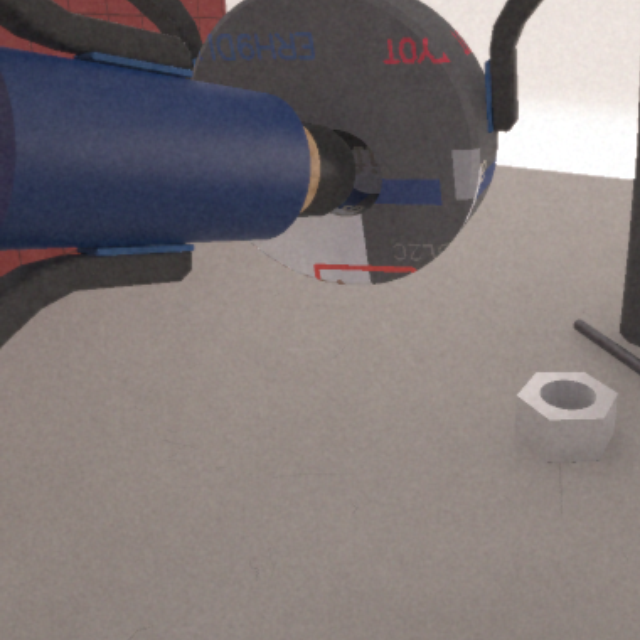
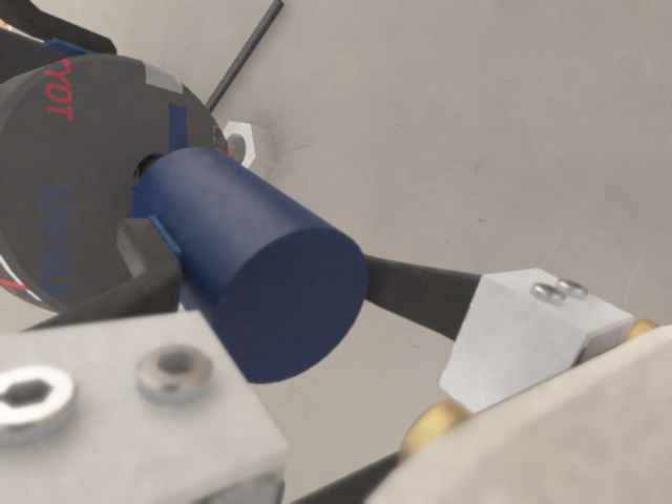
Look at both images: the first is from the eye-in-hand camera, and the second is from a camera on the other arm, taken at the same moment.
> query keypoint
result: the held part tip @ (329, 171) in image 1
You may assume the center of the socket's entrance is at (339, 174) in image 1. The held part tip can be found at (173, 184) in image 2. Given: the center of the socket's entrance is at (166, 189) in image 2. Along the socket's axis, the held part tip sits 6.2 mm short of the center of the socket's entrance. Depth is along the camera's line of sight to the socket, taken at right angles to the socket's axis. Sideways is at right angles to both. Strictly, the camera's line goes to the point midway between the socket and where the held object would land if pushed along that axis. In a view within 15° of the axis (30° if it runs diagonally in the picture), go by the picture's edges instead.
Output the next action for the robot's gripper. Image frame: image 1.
Tilt the held part's rear end 25° toward the bottom of the picture and 10° nearer to the camera, pivoting on its tip. Move the held part 0.15 cm toward the bottom of the picture and 0.21 cm further from the camera. Then guide it straight in.

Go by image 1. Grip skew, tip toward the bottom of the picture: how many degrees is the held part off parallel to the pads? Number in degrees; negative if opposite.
0
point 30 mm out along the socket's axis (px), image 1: (265, 219)
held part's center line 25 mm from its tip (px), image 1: (220, 164)
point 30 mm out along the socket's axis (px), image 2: (247, 187)
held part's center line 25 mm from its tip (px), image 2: (209, 220)
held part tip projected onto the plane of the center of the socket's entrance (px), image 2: (158, 184)
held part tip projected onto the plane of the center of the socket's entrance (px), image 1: (342, 164)

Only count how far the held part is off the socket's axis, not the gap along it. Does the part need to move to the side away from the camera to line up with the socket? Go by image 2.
Yes

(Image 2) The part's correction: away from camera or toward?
Away from the camera.
